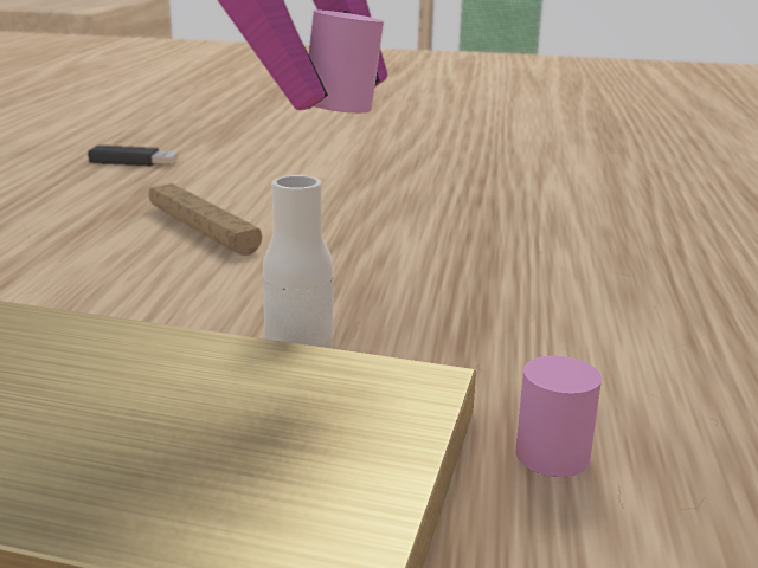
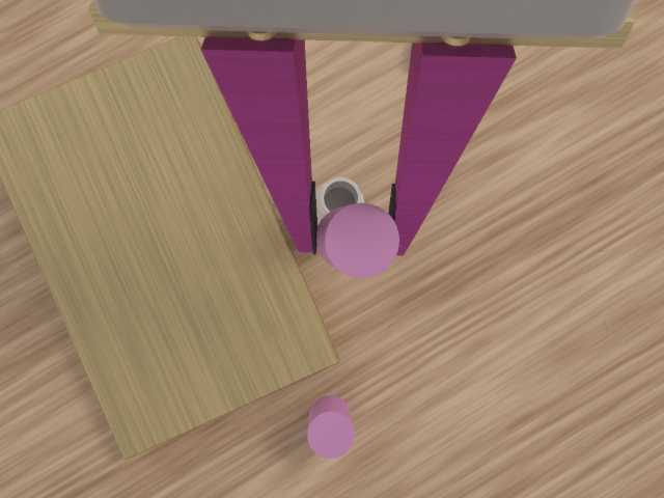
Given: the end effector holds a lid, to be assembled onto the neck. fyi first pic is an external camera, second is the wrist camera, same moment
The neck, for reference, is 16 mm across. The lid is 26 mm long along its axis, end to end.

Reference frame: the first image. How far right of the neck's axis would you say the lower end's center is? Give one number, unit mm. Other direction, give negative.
12.8
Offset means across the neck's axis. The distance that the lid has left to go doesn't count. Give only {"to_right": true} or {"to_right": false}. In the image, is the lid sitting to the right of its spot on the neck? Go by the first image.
{"to_right": true}
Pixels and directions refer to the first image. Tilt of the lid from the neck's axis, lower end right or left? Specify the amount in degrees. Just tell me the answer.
Left, 7°
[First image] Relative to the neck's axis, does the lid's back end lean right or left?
Right
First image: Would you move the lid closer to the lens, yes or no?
No
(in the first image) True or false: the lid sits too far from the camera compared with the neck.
False
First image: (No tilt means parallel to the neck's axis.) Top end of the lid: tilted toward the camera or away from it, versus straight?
Away
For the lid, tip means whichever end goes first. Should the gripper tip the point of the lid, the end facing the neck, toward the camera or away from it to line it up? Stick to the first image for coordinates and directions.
Away from it
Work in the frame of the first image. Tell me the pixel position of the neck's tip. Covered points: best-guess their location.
(296, 181)
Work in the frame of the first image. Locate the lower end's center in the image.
(337, 105)
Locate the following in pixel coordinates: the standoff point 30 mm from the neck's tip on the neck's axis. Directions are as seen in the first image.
(295, 88)
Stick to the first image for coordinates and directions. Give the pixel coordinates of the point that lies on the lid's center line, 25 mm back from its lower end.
(348, 20)
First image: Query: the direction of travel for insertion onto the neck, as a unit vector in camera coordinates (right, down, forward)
[-0.02, 0.92, 0.39]
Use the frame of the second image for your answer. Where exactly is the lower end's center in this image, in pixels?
(346, 238)
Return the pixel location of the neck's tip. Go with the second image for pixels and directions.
(340, 198)
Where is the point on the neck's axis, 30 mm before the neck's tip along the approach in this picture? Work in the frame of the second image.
(344, 186)
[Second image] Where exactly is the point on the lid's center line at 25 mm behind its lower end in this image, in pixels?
(361, 240)
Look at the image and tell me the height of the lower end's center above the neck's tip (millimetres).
26.9 mm
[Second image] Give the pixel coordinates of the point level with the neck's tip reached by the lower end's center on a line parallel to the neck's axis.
(343, 241)
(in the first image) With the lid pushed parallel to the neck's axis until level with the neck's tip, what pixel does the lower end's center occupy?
(337, 191)
